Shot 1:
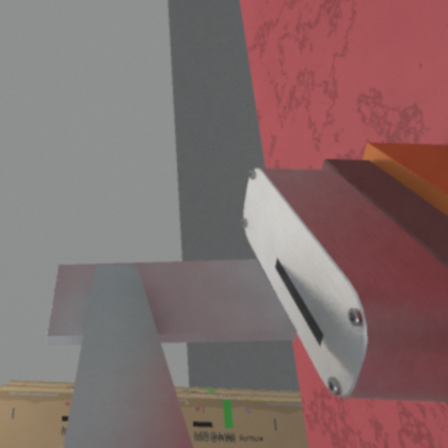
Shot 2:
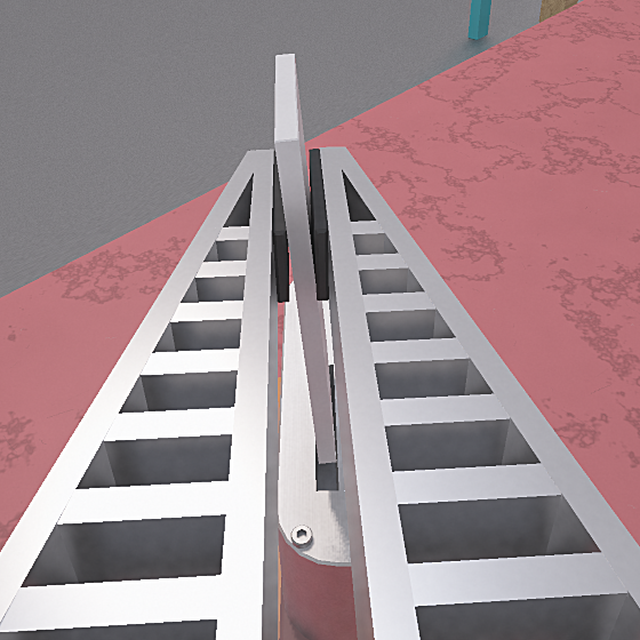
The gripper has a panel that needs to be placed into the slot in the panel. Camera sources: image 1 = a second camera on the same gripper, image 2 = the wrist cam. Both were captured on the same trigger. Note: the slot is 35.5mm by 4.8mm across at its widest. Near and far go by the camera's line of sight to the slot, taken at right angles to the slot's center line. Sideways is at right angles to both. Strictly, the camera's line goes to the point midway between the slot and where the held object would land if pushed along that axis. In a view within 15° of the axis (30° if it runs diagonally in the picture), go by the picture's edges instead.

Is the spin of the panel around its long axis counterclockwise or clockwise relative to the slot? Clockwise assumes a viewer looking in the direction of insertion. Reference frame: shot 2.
Counterclockwise

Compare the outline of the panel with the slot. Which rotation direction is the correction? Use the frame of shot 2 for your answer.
Clockwise

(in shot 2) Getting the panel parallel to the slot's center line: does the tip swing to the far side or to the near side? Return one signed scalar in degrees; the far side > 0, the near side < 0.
-1

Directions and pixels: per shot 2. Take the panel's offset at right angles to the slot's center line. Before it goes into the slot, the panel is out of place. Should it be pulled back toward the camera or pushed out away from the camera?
Pulled back

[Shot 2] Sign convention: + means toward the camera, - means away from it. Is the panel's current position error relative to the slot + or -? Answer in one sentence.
The error is -.

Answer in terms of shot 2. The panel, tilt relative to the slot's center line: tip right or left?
Right

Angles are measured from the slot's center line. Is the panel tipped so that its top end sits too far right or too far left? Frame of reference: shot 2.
left
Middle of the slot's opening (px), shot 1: (296,296)
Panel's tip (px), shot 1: (274,295)
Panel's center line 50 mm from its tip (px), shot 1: (125,298)
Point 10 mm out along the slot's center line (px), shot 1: (266,295)
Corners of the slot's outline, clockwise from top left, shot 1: (277,257), (323,334), (320,347), (274,267)
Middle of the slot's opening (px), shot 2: (325,422)
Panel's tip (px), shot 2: (323,397)
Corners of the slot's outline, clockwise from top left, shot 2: (314,365), (333,364), (338,490), (315,491)
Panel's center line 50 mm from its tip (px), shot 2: (300,214)
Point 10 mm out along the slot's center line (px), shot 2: (324,391)
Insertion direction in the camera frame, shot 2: [0.02, 0.84, 0.54]
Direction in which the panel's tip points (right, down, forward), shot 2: [0.08, 0.83, 0.54]
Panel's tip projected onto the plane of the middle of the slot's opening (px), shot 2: (323,418)
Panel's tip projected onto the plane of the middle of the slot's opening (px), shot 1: (294,295)

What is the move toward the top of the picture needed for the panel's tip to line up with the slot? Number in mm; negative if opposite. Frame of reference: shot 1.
0
